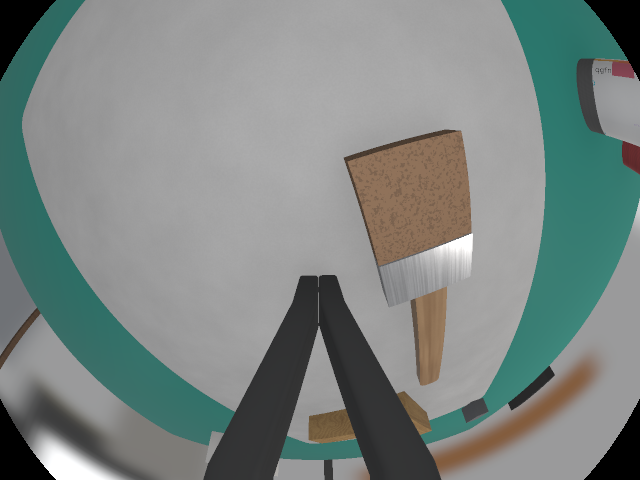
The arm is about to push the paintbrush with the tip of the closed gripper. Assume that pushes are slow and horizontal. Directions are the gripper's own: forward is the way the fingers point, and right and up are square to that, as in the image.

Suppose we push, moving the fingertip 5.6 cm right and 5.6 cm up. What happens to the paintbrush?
It slides, and turns clockwise by about 25° (seen from above).
